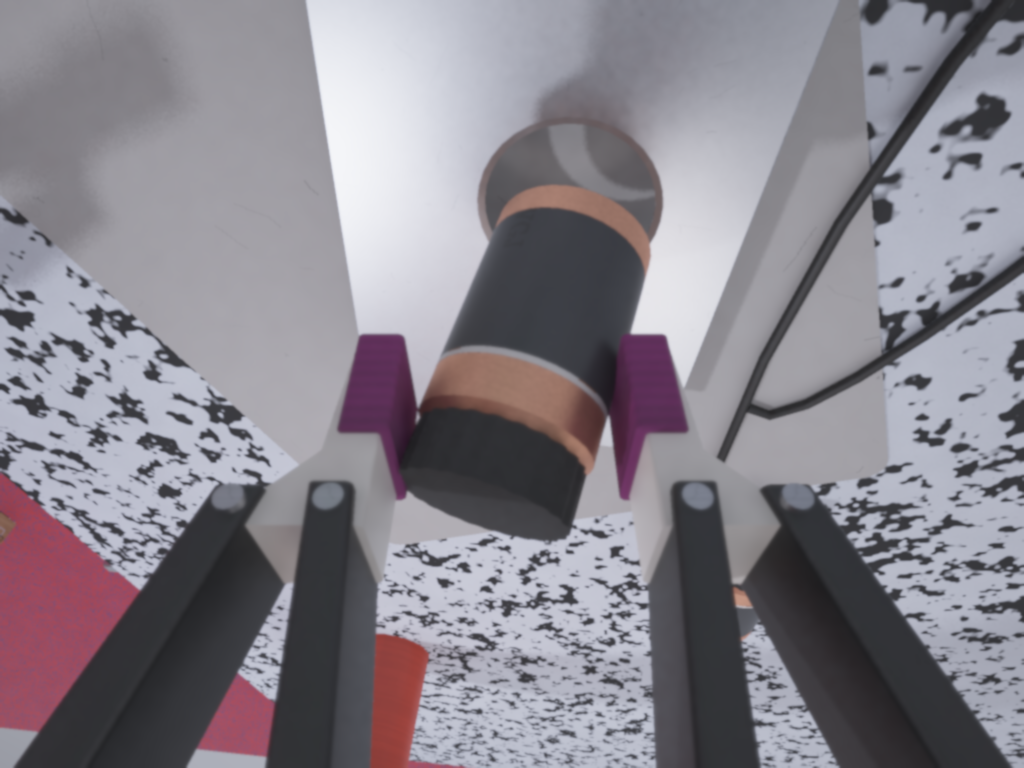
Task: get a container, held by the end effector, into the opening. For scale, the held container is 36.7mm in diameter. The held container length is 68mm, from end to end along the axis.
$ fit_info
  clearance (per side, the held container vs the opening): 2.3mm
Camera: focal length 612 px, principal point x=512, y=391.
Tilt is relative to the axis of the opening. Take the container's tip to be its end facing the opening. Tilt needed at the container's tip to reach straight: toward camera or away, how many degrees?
Away, 17°
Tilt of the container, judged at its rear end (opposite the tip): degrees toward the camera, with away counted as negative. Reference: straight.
-17°
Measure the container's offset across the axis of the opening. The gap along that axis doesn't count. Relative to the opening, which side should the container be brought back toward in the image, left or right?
Left
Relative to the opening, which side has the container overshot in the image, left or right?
Right
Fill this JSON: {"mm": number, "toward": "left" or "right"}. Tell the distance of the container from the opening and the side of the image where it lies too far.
{"mm": 2.2, "toward": "right"}
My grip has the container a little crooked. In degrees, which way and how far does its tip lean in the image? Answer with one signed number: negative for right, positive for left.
-11°
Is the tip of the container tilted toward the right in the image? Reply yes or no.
yes
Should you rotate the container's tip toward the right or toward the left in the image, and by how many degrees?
Toward the left, 11°
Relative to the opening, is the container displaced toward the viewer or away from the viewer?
Away from the viewer
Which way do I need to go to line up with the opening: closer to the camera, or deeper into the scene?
Closer to the camera.
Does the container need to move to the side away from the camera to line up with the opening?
No
